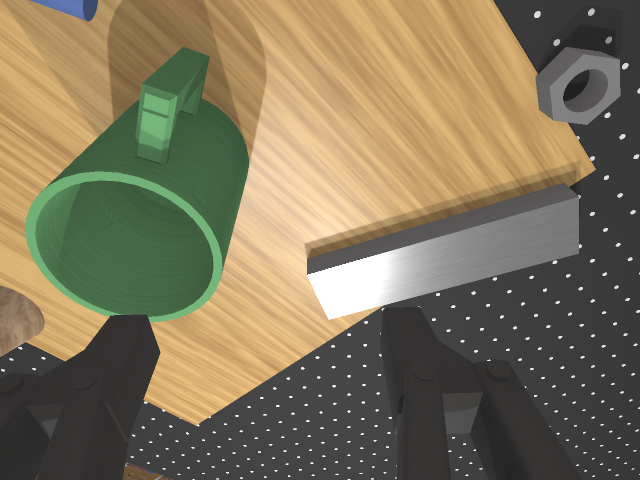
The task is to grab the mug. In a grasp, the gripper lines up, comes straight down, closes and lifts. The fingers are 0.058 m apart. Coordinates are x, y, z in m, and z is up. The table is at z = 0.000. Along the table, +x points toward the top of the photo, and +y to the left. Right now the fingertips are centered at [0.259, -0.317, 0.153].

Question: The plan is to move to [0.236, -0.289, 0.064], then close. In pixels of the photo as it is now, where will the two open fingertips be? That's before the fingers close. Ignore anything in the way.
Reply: [161, 222] and [288, 218]

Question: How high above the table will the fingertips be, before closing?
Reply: 0.064 m

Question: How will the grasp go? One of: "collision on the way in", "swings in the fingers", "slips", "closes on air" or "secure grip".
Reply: secure grip

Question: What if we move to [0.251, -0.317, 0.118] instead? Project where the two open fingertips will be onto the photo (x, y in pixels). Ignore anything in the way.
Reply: [191, 271] and [365, 266]
